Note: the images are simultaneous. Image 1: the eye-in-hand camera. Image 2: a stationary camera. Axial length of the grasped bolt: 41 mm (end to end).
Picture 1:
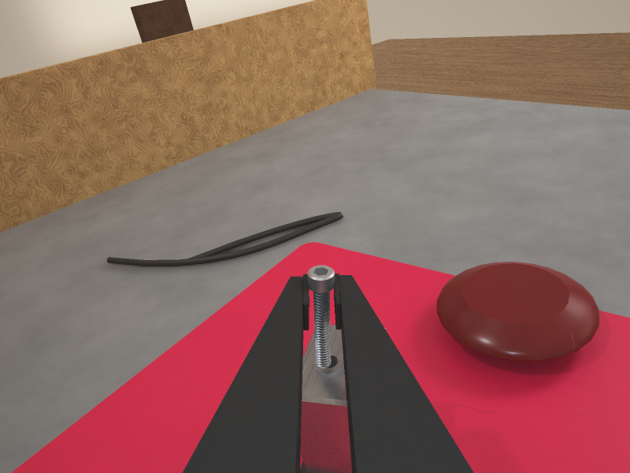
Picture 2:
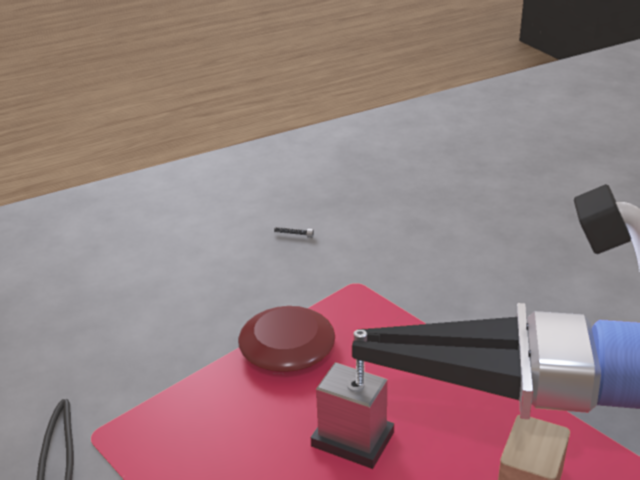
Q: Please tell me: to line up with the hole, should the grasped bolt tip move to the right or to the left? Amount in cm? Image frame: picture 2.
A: 0.33 cm left
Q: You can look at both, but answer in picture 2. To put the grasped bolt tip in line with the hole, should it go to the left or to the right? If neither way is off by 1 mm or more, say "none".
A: left
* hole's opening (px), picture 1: (329, 361)
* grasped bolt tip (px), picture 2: (360, 383)
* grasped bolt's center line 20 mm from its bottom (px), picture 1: (322, 321)
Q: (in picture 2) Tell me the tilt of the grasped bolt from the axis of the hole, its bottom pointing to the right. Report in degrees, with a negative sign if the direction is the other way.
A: 0
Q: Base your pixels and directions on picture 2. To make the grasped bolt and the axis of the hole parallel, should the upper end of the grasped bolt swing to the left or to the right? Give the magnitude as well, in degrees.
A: 0°
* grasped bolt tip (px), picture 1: (323, 363)
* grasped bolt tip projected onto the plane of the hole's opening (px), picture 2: (360, 386)
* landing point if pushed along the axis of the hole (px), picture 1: (324, 369)
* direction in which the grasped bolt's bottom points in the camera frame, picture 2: [0.02, 0.91, 0.42]
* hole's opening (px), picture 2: (355, 383)
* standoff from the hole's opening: 0.32 cm
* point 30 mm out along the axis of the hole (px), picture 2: (355, 352)
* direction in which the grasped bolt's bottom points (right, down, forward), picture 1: [0.03, 0.88, 0.48]
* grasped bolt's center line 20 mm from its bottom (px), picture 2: (360, 359)
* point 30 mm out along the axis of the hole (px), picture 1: (315, 300)
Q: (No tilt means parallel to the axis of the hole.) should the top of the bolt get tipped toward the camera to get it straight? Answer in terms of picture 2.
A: yes
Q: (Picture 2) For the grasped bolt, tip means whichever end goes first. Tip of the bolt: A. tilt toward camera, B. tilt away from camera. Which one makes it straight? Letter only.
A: B
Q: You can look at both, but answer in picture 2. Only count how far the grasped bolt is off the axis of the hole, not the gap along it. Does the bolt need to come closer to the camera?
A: No.
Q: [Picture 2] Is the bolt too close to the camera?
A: Yes.
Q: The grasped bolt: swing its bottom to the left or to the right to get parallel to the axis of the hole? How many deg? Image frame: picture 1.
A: 9° right
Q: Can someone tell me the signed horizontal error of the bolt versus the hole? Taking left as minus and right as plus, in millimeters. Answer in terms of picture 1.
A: -2.5 mm
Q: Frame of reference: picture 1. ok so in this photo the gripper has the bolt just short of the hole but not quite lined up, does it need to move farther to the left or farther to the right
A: farther to the right
